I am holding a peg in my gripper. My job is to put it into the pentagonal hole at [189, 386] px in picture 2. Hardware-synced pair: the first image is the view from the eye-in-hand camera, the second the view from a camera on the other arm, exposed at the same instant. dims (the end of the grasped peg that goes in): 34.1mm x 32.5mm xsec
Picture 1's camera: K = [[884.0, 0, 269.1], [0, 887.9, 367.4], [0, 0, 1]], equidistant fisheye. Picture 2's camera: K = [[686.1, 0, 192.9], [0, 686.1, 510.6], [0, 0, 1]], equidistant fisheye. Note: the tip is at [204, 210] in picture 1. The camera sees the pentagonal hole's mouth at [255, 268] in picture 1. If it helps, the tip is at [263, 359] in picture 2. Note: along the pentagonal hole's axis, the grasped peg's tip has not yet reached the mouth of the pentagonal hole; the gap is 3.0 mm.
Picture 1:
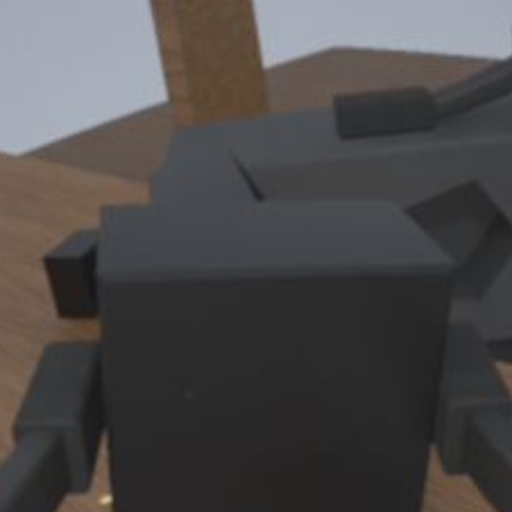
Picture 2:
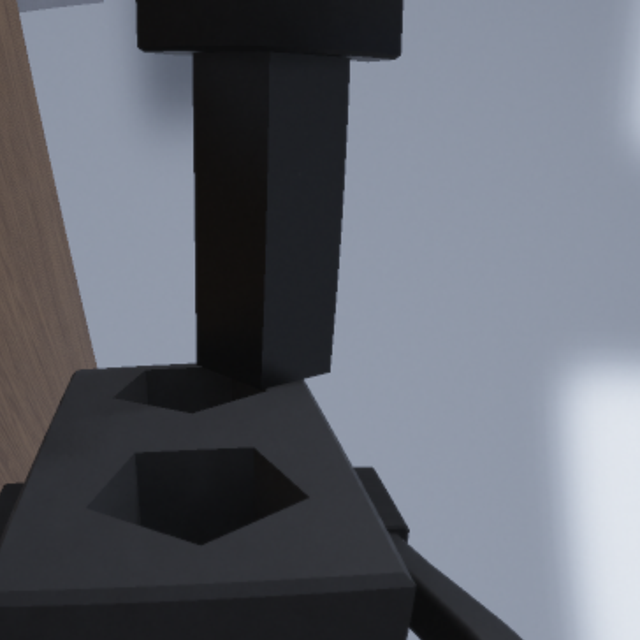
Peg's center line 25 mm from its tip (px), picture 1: [214, 240]
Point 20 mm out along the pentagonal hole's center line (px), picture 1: [256, 300]
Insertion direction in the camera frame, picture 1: [-0.02, -0.49, 0.87]
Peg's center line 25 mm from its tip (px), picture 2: [267, 267]
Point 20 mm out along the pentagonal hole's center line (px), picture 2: [186, 306]
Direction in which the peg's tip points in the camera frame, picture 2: [0.01, 0.80, 0.60]
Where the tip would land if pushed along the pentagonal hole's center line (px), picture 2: [264, 370]
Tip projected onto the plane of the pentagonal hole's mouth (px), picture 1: [205, 206]
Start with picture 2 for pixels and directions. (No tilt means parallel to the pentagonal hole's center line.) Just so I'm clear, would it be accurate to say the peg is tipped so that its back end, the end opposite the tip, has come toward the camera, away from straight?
Yes
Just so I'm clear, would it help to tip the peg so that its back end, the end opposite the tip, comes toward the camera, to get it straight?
No
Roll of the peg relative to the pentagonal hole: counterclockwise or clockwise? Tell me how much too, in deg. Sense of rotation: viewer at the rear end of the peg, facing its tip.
Clockwise, 9.2°
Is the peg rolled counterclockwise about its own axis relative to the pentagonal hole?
No
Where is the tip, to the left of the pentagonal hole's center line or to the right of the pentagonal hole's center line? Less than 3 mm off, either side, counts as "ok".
Right
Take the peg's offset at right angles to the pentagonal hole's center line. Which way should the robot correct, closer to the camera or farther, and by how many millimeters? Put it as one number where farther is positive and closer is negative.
-12.2 mm
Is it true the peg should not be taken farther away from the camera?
Yes
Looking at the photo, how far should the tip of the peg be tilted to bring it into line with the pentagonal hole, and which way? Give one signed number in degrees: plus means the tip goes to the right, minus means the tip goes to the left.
1.8°
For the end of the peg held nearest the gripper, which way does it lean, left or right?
right
